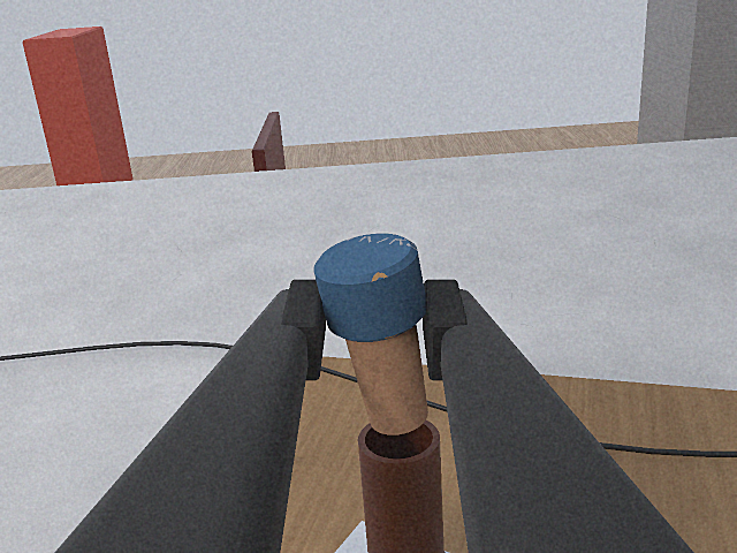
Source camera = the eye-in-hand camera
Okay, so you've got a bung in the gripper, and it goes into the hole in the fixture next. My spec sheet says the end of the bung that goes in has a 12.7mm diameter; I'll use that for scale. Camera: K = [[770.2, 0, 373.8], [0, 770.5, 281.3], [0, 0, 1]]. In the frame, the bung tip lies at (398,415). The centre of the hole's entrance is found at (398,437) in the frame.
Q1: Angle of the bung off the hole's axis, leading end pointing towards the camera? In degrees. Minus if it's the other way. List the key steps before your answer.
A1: Leading end at (398,415)
30 mm back along its center line: (368,274)
If it were straight, that would be at (389,268)
The difference has a component of 3.4 px towards the camera
At about 2.31 px/mm, that's 3.4 / 2.31 = 1.5 mm
Its rear end leans asin(1.5 / 30) = 3° that way, so its leading end points away from the camera
Answer: -3
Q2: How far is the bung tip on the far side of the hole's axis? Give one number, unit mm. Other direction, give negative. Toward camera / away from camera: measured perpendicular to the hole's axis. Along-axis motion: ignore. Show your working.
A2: Leading end at (398,415), hole at (398,437)
Gap along the axis ≈ 6.1 mm
Pushed straight in, it lands at (400,442)
Its miss has a component of 5.1 px towards the camera
Scale that way ≈ 3.12 px/mm
Offset = 5.1 / 3.12 = 1.6 mm
Answer: -1.6
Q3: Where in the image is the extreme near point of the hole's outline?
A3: (400,458)
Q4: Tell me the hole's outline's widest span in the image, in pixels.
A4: 68
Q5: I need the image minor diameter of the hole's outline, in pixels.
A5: 40
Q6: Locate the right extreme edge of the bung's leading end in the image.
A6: (428,411)
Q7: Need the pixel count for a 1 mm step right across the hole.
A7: 5.2
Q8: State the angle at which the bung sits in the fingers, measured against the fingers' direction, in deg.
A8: 87
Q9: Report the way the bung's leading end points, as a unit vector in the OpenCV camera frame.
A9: [0.18, 0.88, 0.44]
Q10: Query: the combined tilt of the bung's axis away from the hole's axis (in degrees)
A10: 8
